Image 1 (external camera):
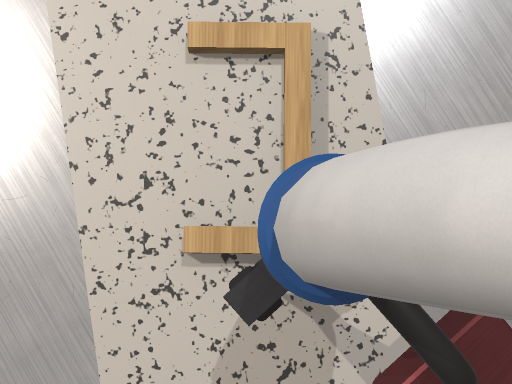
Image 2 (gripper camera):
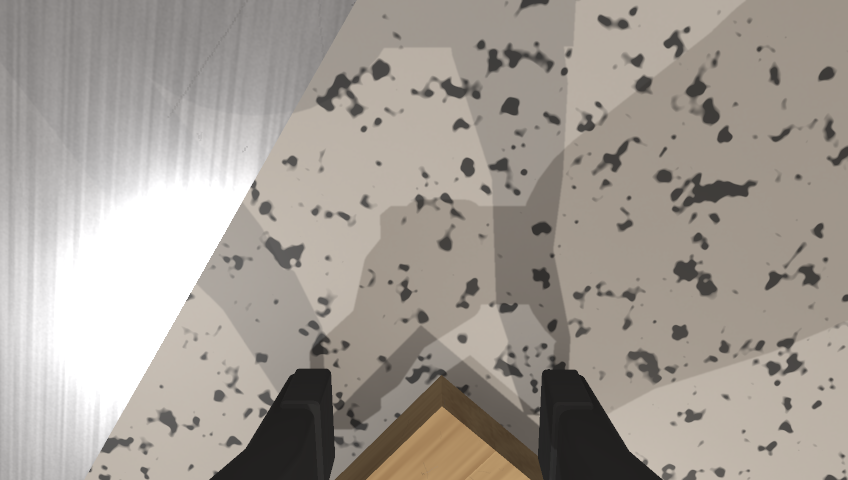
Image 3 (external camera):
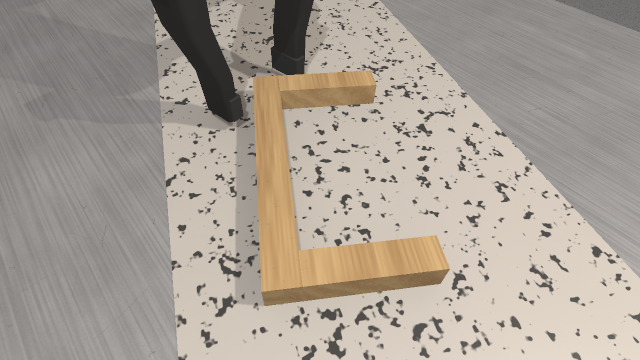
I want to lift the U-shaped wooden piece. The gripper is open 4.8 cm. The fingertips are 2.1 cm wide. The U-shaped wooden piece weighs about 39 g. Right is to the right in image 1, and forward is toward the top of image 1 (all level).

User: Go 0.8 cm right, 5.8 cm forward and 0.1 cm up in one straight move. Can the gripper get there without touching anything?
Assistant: No
